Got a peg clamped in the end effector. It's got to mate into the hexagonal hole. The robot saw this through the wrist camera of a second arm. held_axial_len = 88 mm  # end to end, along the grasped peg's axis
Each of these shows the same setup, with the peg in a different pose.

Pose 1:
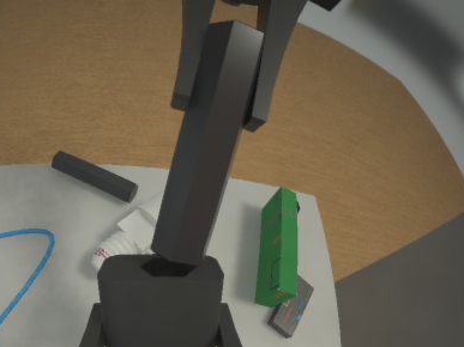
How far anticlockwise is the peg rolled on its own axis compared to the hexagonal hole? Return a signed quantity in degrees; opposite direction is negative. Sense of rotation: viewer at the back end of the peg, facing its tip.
11

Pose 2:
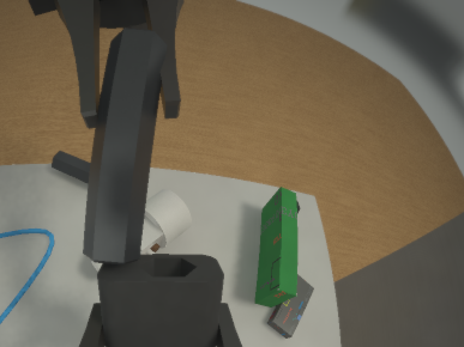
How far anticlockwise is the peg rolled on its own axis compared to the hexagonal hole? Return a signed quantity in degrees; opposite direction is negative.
3

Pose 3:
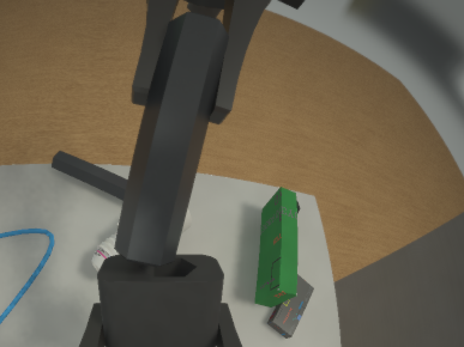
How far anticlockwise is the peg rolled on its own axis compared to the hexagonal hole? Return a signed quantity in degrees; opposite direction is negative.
1

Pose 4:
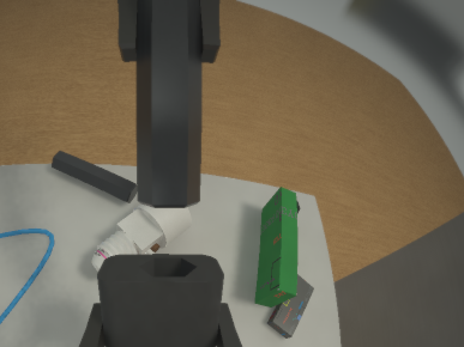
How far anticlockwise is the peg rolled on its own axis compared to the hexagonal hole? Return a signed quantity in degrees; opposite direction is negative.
0

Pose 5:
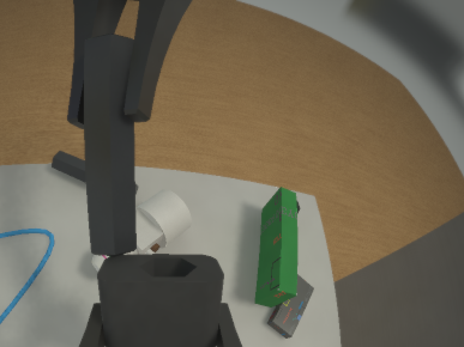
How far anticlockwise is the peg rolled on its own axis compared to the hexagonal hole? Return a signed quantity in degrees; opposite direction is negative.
-17
